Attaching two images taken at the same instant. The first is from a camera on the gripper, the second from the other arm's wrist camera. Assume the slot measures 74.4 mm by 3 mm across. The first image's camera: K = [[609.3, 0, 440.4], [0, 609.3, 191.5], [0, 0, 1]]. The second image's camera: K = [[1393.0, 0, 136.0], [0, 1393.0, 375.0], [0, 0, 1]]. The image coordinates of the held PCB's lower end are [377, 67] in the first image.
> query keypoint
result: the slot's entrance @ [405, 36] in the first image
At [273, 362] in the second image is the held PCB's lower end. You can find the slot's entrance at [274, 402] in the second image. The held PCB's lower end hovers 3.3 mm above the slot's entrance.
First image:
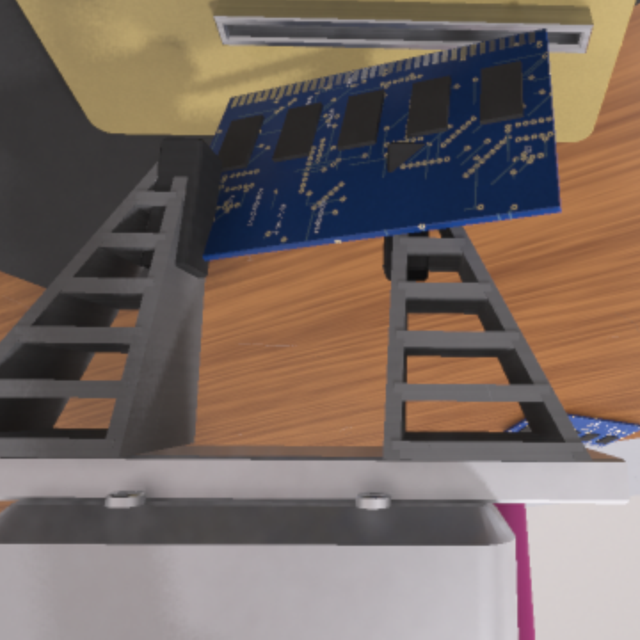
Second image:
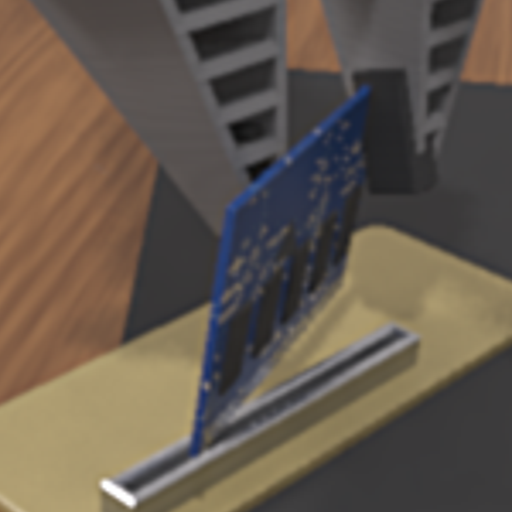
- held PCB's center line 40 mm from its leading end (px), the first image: [347, 215]
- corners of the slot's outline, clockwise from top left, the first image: [226, 26], [580, 34], [577, 46], [230, 38]
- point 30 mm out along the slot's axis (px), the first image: [399, 141]
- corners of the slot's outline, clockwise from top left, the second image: [121, 482], [392, 328], [405, 334], [133, 490]
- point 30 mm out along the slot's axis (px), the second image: [291, 256]
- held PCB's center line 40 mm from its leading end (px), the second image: [310, 161]
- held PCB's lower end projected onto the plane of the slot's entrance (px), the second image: [272, 377]
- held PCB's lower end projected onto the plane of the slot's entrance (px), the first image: [378, 57]

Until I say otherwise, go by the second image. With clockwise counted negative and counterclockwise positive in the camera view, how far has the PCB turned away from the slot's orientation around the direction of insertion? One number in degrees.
+19°

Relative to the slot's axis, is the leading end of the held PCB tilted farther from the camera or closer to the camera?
closer

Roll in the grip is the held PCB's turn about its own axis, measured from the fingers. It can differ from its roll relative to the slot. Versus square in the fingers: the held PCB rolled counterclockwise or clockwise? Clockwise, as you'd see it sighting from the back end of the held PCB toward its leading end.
counterclockwise

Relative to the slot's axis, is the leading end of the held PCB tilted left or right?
left

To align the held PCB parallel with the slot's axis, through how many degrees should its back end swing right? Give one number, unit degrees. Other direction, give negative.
-4

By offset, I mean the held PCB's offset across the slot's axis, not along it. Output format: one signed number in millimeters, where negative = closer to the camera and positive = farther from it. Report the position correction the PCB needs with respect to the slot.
-8

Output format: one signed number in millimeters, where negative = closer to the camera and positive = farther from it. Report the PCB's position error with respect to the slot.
8

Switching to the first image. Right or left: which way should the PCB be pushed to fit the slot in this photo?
It should be pushed to the right.

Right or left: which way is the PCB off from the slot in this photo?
It's off to the left.
